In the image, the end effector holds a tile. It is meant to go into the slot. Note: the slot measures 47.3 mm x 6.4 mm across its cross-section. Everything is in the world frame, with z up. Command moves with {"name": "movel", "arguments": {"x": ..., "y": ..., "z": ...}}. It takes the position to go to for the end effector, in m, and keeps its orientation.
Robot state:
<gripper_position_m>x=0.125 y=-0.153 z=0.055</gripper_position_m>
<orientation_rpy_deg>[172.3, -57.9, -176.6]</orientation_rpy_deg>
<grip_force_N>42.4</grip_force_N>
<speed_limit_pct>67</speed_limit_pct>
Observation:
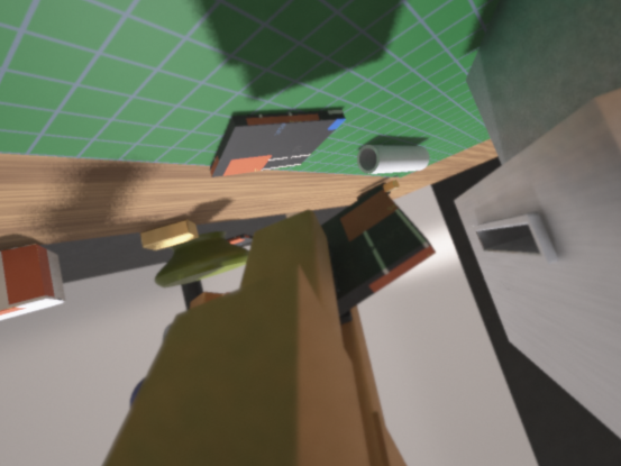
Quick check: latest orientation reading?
[172.3, -57.9, -176.6]
